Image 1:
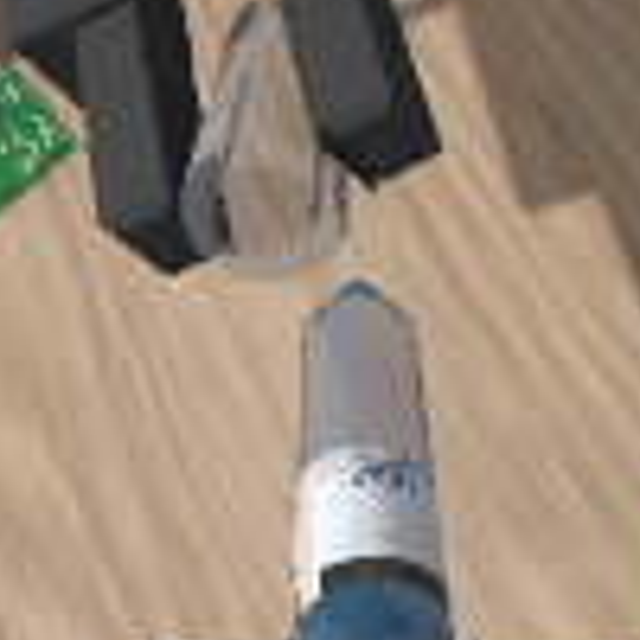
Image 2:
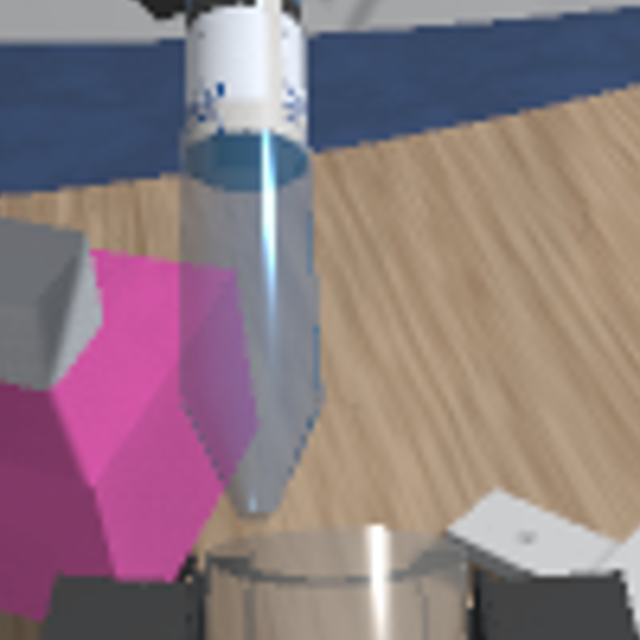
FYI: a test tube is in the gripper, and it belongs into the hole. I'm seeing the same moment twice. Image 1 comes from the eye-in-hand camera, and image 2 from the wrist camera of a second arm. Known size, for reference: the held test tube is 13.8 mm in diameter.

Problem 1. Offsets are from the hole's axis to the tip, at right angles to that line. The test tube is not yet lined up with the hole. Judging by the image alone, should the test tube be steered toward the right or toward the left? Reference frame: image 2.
Toward the right
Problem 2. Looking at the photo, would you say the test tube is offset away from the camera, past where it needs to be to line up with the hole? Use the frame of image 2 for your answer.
Yes
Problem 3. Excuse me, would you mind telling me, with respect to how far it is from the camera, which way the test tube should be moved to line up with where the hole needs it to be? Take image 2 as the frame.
Nearer the camera
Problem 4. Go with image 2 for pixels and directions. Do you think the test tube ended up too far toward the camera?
No
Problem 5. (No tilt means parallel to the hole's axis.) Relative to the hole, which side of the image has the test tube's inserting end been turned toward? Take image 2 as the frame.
Right
